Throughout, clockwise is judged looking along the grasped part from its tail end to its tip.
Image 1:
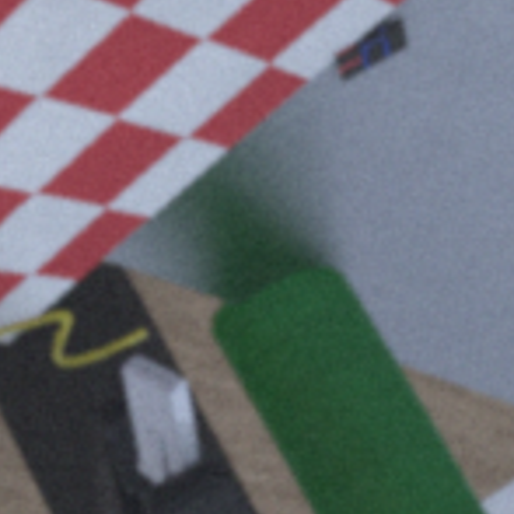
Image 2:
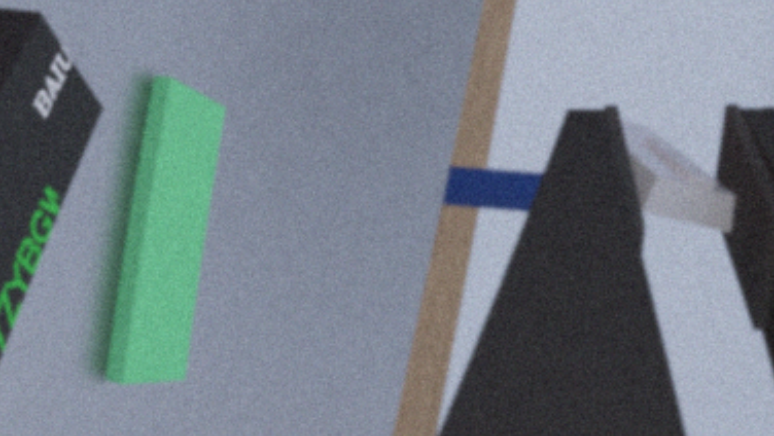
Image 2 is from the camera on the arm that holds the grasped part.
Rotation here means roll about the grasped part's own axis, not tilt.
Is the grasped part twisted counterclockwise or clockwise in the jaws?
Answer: clockwise
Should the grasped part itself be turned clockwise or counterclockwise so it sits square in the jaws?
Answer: counterclockwise
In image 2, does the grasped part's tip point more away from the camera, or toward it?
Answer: away
